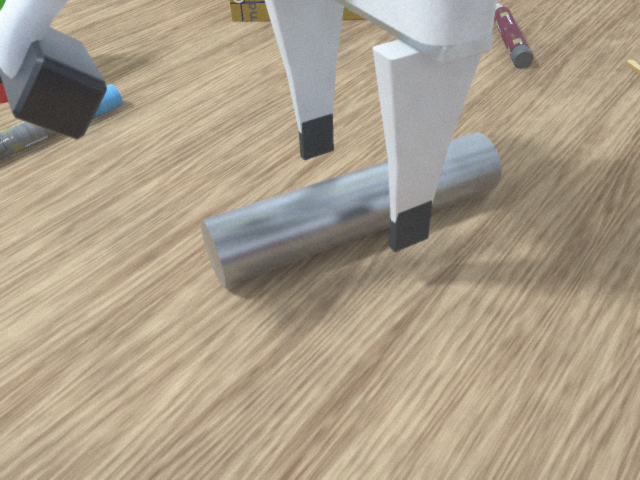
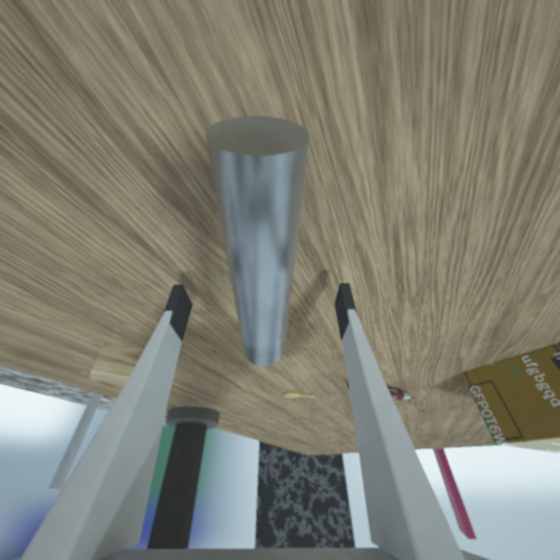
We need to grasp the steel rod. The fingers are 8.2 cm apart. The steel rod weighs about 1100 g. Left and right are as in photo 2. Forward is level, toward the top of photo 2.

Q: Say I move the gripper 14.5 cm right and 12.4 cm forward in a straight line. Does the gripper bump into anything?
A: Yes.
